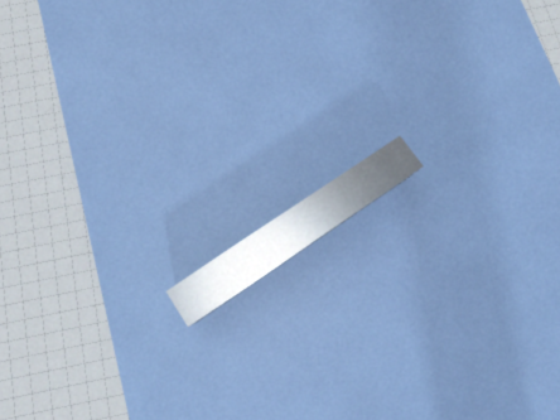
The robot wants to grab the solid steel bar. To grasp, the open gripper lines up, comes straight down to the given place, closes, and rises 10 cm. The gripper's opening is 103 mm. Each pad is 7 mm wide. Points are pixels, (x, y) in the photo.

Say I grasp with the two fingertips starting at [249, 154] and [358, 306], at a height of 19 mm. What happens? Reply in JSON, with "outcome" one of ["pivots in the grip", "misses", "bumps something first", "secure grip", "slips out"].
{"outcome": "secure grip"}
